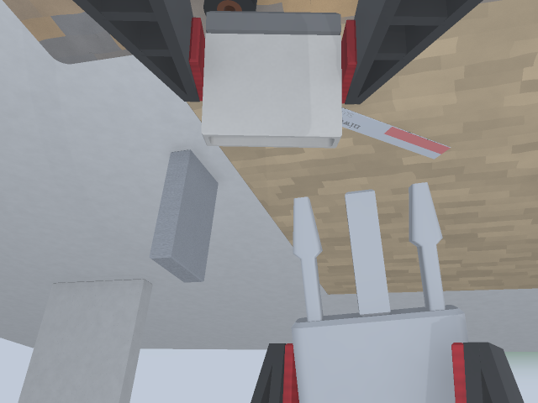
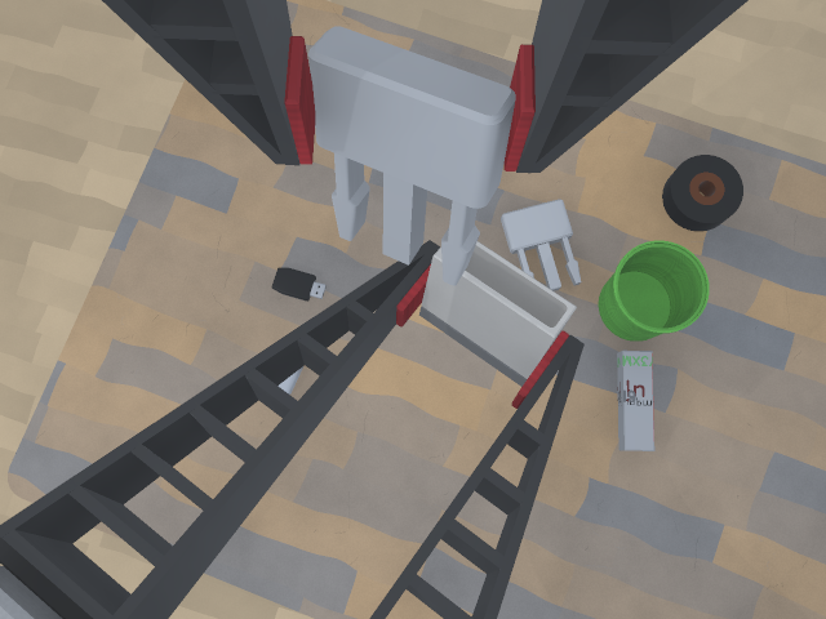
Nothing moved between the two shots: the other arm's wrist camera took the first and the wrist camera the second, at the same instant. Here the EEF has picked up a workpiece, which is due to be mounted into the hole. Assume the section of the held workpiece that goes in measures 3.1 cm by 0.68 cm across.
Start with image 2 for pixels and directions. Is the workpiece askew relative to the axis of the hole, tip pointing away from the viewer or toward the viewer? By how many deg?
6° toward

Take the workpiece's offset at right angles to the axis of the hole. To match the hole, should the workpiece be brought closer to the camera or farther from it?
Farther

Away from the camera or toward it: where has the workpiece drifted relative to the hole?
Toward it

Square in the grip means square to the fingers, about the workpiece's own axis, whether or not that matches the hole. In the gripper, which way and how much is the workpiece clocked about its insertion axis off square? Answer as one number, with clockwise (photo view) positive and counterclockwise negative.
26°

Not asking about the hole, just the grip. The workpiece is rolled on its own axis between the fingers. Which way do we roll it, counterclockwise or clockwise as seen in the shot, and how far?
Counterclockwise, 26°

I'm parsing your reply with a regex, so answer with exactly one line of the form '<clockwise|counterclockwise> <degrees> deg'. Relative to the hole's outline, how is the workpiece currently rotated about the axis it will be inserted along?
counterclockwise 9 deg

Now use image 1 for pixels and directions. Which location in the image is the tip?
(359, 192)

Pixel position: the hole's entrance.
(271, 141)

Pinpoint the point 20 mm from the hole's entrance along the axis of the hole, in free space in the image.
(270, 219)

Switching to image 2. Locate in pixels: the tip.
(403, 249)

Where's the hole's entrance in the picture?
(504, 280)

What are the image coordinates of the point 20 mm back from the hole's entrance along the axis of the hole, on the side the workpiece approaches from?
(523, 236)

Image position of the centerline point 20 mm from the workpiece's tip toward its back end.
(405, 185)

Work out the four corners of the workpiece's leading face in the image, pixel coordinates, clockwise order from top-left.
(353, 215), (469, 263), (455, 286), (338, 236)

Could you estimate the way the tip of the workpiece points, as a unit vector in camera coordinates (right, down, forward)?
[-0.04, 0.55, 0.83]

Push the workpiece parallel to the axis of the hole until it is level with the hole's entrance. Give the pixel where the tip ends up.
(397, 285)

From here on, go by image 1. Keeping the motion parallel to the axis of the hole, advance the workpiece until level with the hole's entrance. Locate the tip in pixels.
(357, 119)

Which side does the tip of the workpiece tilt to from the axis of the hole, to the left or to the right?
Left

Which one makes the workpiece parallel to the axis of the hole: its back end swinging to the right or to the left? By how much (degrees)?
7° left

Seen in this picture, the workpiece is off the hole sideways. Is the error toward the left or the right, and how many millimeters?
Toward the right, 20 mm

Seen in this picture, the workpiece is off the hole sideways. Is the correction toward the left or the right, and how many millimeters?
Toward the left, 20 mm
